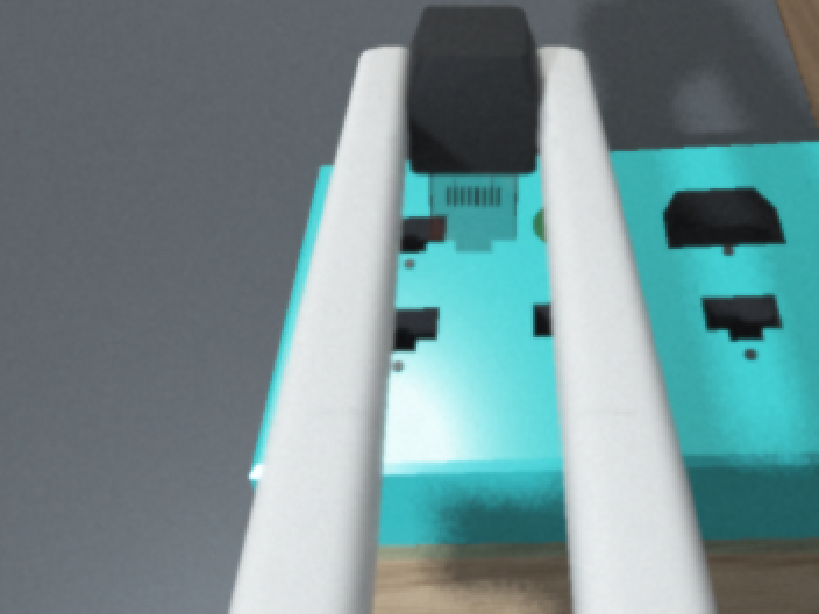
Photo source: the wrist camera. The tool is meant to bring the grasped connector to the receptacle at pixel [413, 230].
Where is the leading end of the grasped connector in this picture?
(473, 224)

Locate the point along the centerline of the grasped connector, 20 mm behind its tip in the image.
(473, 113)

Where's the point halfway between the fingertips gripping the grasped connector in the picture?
(473, 67)

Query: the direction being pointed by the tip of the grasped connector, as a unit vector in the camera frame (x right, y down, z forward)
[0.00, 0.80, 0.60]

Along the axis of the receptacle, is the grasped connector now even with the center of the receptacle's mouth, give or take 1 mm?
No

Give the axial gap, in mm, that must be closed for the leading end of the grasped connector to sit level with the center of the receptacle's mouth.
32.5 mm

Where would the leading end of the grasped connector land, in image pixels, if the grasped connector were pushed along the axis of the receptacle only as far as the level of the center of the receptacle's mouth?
(493, 372)

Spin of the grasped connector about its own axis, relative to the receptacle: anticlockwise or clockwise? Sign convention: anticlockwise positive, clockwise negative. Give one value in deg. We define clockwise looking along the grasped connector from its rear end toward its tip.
+2

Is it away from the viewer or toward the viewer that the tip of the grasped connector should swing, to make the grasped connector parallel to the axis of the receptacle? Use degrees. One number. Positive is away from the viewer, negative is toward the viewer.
-1

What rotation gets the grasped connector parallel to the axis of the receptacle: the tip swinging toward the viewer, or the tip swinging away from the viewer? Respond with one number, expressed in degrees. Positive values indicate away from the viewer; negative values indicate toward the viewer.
-1

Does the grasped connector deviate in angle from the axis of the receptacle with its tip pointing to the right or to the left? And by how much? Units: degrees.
5° left

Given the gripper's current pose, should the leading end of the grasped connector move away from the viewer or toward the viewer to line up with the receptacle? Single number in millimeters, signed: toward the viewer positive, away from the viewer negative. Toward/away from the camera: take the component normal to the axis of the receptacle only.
-34.5
